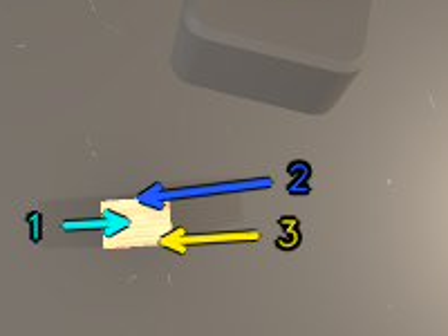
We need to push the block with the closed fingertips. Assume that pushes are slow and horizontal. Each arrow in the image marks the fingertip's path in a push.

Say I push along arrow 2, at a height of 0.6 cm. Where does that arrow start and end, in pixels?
From (268, 182) to (141, 198)

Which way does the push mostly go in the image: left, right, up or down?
left

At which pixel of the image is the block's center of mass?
(135, 222)

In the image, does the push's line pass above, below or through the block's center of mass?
Above it

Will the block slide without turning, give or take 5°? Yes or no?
No
